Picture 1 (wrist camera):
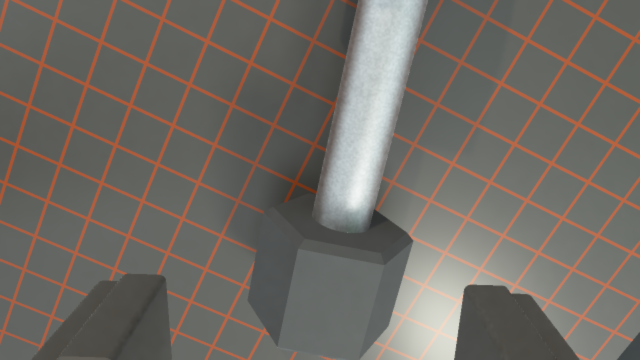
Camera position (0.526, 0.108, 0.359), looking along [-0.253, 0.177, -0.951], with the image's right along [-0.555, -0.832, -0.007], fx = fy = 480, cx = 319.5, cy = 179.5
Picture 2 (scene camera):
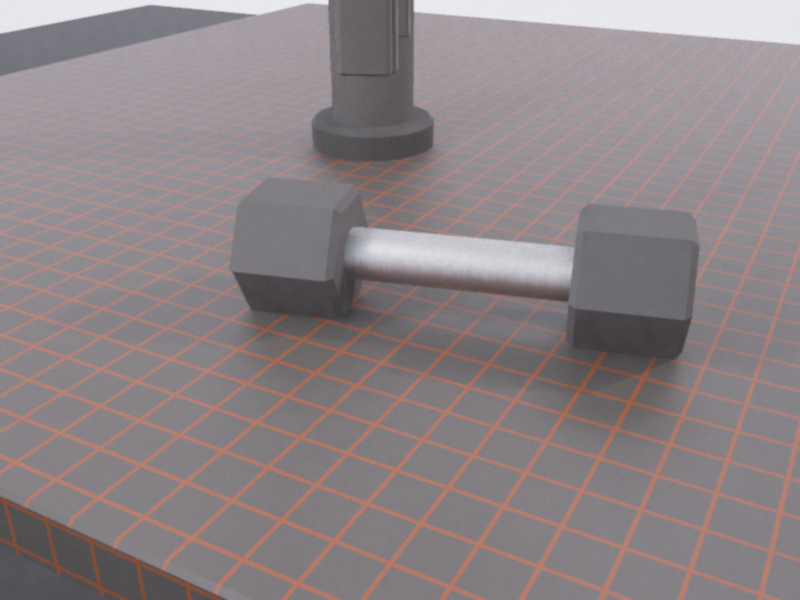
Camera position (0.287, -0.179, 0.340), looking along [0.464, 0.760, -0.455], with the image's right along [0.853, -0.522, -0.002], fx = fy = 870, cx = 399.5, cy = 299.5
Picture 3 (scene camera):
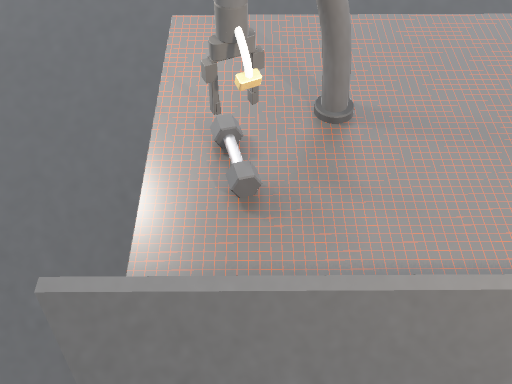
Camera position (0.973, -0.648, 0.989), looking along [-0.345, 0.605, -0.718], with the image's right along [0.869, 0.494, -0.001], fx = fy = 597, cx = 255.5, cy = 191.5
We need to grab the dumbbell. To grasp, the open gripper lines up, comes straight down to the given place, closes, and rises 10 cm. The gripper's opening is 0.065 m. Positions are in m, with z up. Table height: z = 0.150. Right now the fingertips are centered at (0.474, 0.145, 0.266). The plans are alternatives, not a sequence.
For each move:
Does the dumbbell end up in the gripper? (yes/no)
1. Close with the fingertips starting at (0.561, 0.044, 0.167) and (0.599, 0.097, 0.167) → no
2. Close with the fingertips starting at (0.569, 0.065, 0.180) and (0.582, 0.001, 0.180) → no
